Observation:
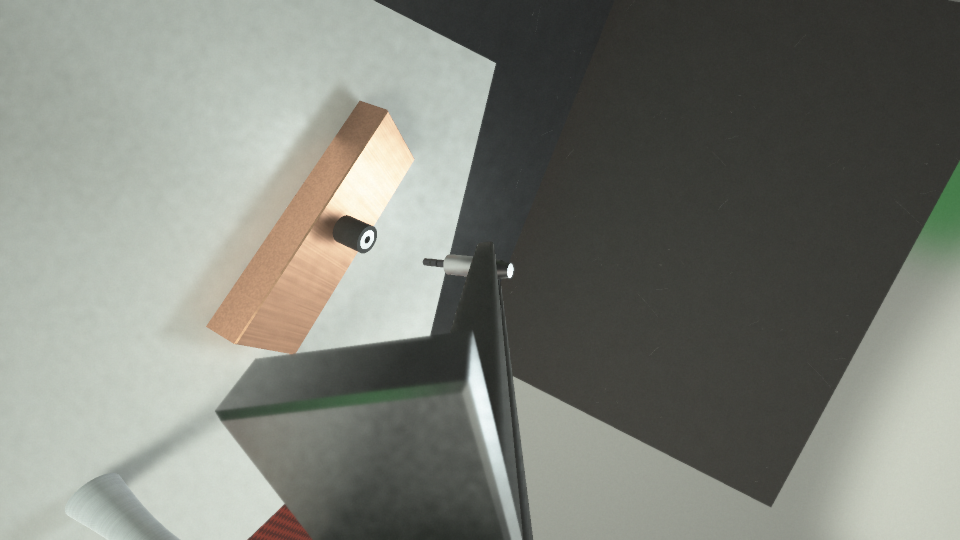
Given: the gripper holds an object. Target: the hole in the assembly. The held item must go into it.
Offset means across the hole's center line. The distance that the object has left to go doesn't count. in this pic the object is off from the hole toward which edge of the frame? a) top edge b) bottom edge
a

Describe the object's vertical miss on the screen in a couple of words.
Too far up

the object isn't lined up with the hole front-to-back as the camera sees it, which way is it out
forward, toward the camera

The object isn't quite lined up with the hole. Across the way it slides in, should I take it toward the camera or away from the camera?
away

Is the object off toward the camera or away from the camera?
toward the camera

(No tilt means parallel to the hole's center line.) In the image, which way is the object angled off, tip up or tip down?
Tip down

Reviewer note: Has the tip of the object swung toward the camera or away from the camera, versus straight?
The tip has swung 14° away from the camera.

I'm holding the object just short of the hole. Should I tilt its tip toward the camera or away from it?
Toward the camera.
